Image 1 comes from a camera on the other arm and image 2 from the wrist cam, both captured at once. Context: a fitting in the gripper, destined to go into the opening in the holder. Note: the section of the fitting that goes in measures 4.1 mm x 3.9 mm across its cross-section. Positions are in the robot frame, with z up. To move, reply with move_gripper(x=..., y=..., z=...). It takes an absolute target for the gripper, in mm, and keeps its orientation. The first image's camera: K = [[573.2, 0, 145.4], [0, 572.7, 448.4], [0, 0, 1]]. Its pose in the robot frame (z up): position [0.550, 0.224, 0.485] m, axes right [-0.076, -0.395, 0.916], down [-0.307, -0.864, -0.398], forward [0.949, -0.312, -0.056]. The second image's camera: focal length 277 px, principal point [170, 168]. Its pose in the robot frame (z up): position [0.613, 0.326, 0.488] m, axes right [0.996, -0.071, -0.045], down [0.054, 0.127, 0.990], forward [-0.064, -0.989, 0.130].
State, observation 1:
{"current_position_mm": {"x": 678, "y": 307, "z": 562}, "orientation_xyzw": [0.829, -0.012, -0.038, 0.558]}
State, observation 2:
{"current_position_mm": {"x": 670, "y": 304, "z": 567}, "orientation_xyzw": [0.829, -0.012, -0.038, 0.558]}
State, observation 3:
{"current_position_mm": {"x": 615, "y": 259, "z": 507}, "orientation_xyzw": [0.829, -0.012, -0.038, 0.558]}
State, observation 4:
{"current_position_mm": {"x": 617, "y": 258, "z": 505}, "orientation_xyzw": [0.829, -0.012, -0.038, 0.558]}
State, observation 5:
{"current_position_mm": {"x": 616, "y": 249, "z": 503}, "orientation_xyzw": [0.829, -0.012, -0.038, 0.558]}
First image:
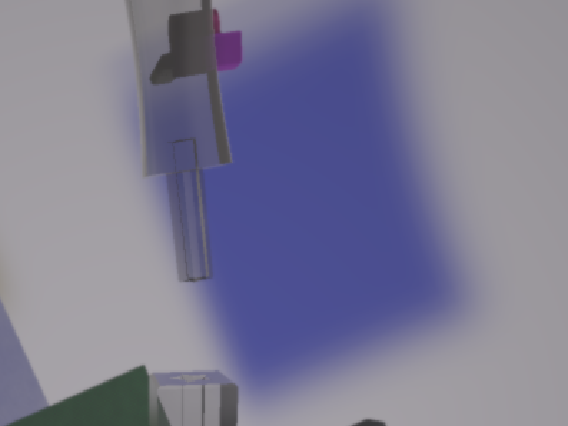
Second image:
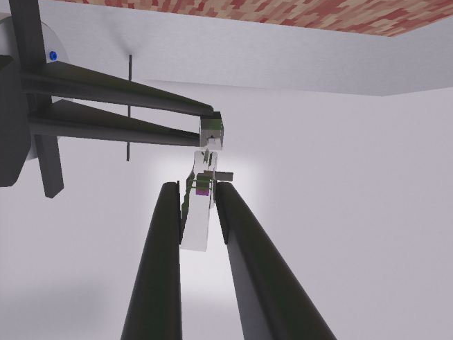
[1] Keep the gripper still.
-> move_gripper(x=616, y=249, z=503)
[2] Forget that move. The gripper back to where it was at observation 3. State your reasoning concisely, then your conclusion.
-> Now at {"x": 616, "y": 249, "z": 503}
Move by {"x": -1, "y": 10, "z": 4}
x: 616 - 1 = 615
y: 249 + 10 = 259
z: 503 + 4 = 507
Final answer: move_gripper(x=615, y=259, z=507)
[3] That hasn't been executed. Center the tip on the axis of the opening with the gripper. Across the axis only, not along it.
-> move_gripper(x=618, y=249, z=503)
